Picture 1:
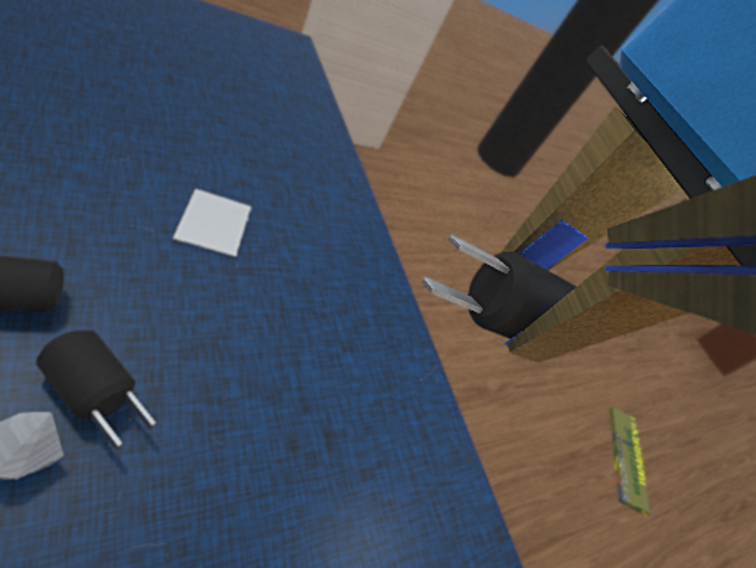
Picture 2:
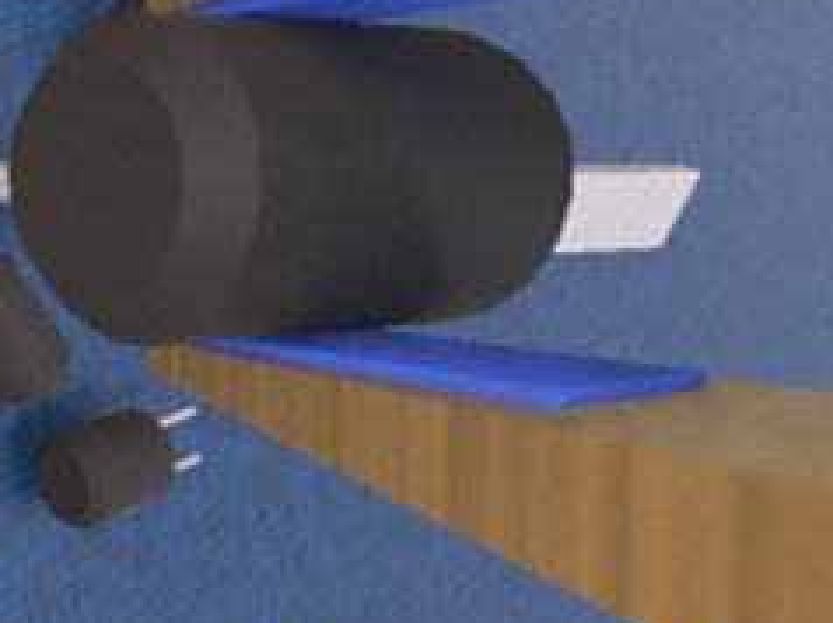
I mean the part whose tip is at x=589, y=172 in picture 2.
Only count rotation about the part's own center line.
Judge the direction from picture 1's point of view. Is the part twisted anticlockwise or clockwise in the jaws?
anticlockwise
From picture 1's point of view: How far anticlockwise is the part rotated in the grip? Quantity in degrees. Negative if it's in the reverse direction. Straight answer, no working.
24
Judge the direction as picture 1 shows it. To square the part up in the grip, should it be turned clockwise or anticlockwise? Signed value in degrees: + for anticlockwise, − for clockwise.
-24
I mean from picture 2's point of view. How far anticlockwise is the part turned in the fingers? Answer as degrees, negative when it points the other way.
-24
